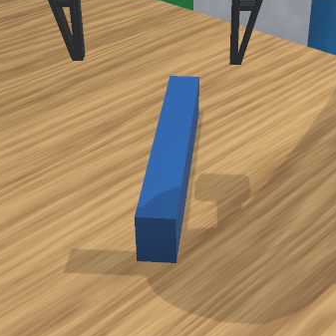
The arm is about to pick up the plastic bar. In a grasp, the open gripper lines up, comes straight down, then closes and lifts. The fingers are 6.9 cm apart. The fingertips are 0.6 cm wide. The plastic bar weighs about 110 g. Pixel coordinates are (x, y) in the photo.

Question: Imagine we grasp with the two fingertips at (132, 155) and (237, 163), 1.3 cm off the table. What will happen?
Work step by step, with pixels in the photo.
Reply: Way in: clear.
The fingers overlap it by 1.7 cm from their tips.
Width at the pads: 2.1 cm
Once gripped, the pads press on it head-on.
Weight: about 110 g
Center of mass: (172, 155), 0.1 cm horizontally from the middle of where it's gripped
The pads can hold that.
Answer: It's held firmly, and lifts cleanly.
